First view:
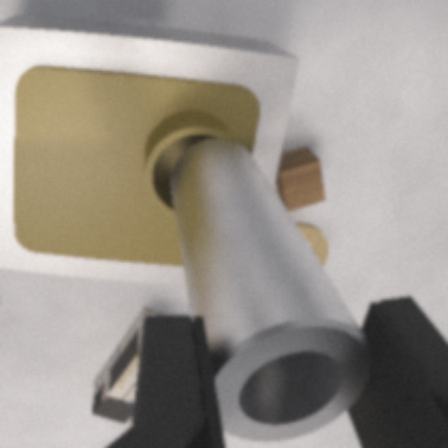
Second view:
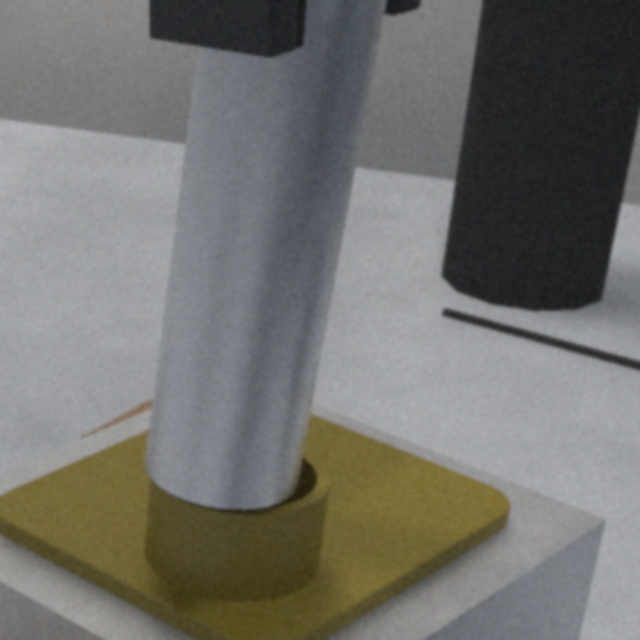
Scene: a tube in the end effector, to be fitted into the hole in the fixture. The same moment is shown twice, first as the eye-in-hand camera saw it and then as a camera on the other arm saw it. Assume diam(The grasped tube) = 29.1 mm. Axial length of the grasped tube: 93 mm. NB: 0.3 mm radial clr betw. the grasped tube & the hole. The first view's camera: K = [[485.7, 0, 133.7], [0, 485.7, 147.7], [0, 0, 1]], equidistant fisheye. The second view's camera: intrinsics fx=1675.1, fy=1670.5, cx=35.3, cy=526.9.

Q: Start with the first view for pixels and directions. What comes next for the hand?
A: Swing the tube's tail end 3 deg to the far side, pivoting on its tip. Move the tube 5 mm left and 3 mm to the near side. Then push it straight in.
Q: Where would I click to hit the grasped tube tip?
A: (214, 180)
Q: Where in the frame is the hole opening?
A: (196, 176)
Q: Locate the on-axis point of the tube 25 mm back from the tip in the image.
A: (227, 213)
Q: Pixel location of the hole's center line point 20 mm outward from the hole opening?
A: (204, 204)
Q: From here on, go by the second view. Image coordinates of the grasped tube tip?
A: (221, 470)
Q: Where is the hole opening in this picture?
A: (240, 471)
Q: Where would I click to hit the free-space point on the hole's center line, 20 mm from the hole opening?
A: (249, 376)
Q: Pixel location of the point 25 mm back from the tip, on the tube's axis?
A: (239, 350)
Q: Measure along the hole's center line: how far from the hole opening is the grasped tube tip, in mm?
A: 2 mm
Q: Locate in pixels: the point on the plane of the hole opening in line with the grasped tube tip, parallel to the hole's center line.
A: (220, 480)
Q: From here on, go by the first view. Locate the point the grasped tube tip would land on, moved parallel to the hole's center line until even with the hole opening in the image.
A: (213, 178)
